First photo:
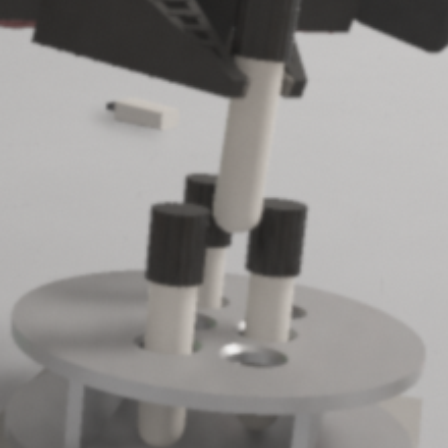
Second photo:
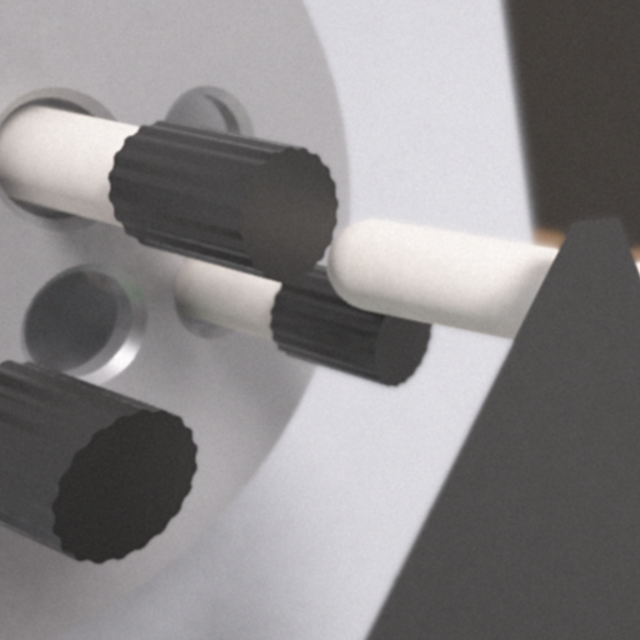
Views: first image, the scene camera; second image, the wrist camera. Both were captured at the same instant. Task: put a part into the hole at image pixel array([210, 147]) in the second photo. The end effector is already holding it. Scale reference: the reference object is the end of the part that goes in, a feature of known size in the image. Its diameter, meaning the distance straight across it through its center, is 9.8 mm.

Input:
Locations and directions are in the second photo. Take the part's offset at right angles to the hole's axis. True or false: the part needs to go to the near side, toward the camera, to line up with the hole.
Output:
False

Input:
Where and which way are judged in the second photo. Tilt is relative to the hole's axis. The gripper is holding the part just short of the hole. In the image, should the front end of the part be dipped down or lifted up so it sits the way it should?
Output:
up

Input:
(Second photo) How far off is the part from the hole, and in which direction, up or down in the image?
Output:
9 mm down
